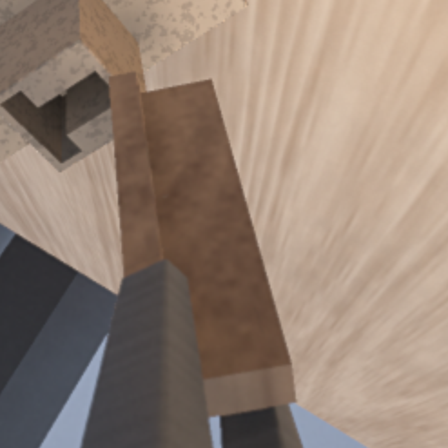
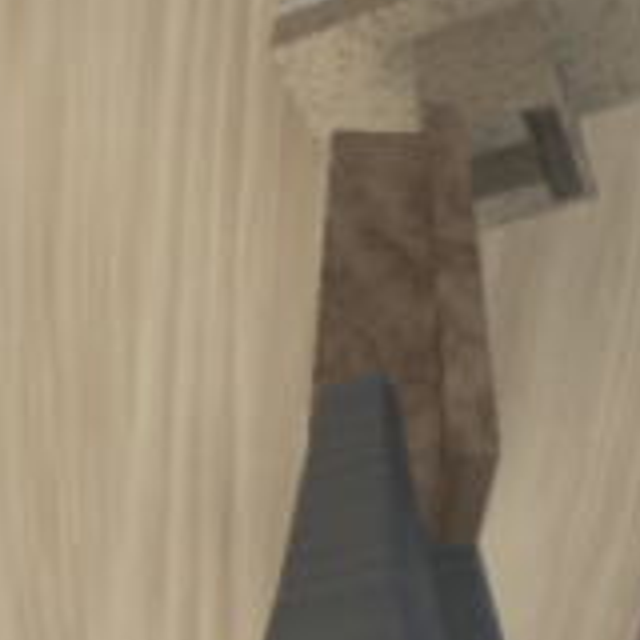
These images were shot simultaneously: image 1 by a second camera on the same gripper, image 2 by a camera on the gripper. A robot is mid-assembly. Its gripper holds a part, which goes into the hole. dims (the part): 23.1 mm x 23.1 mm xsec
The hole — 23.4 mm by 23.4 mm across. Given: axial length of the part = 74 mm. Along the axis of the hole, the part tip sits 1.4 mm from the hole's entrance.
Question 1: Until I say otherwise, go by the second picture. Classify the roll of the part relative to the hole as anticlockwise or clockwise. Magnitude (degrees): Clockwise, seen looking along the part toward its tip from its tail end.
24° clockwise
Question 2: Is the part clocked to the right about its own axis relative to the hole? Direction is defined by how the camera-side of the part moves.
Yes
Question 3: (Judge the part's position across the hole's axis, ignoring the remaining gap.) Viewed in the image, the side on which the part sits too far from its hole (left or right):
Left
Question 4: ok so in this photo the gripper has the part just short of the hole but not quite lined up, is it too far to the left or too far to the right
too far to the left
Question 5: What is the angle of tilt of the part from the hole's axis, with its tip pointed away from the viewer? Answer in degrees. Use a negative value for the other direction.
1
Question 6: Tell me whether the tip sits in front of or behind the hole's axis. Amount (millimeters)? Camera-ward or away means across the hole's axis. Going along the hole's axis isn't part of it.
7 mm in front
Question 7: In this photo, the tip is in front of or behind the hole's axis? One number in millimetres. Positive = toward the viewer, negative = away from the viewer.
7
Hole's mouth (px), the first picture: (69, 110)
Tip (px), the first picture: (166, 105)
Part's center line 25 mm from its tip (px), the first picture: (179, 178)
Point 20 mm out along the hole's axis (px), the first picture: (70, 166)
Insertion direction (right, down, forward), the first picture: [-0.08, -0.55, 0.83]
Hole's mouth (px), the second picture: (512, 167)
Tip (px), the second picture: (393, 154)
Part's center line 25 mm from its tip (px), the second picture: (395, 245)
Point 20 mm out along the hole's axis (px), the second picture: (523, 239)
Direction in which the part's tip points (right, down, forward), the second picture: [0.06, -0.59, 0.81]
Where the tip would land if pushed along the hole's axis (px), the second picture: (393, 150)
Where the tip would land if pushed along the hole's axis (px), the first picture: (165, 102)
